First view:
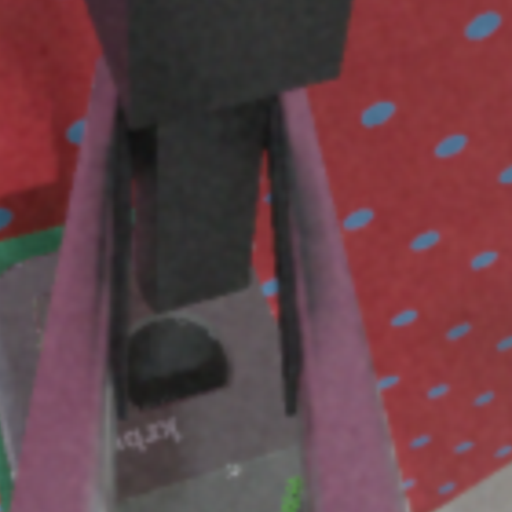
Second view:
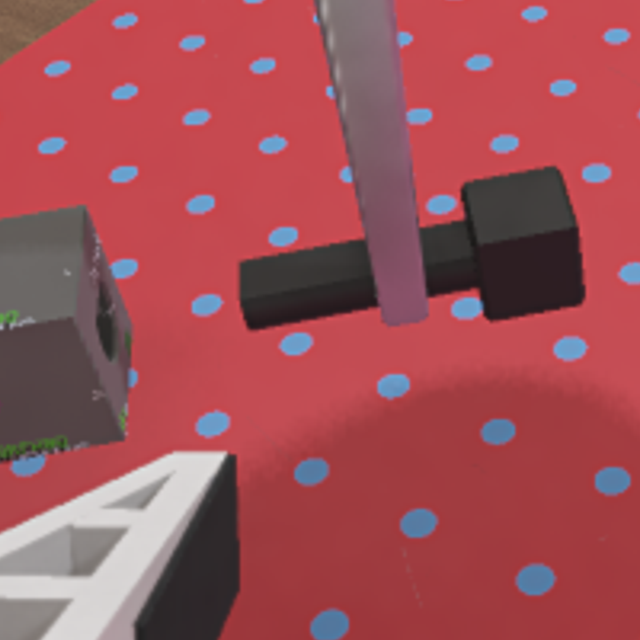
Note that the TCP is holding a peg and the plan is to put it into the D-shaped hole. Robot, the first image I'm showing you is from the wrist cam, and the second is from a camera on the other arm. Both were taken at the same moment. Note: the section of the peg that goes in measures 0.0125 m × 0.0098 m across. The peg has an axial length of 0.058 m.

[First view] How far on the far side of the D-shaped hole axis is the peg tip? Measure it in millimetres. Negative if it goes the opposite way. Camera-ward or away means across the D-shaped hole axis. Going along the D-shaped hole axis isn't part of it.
-0.9
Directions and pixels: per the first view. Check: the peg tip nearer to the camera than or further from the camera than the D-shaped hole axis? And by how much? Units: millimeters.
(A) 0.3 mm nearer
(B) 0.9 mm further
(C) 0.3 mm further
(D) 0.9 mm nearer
D
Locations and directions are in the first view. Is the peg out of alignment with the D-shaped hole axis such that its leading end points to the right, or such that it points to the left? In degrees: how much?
0.8 degrees right
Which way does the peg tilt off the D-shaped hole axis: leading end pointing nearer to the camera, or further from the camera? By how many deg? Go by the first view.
0.3 degrees further
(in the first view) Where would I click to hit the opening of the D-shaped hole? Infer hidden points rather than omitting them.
[173, 365]
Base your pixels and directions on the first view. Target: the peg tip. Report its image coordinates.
[193, 273]
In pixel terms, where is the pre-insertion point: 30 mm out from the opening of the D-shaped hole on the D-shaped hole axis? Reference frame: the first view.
[179, 235]
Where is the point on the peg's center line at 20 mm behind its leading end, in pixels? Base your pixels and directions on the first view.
[197, 167]
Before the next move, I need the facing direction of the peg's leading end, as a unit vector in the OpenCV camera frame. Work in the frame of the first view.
[-0.02, 0.66, 0.75]
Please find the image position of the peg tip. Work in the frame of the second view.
[243, 295]
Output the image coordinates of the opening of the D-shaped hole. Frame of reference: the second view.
[106, 321]
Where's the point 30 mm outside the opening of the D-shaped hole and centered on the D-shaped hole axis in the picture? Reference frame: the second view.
[280, 290]
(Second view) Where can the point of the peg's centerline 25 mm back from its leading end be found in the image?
[387, 268]
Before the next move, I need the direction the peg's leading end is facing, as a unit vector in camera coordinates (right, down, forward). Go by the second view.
[-0.98, 0.19, -0.06]
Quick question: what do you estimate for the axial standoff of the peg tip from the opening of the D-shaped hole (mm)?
23.8
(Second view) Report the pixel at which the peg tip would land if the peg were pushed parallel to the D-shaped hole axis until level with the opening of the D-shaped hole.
[103, 320]
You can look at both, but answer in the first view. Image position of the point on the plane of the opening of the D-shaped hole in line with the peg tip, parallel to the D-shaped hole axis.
[186, 372]
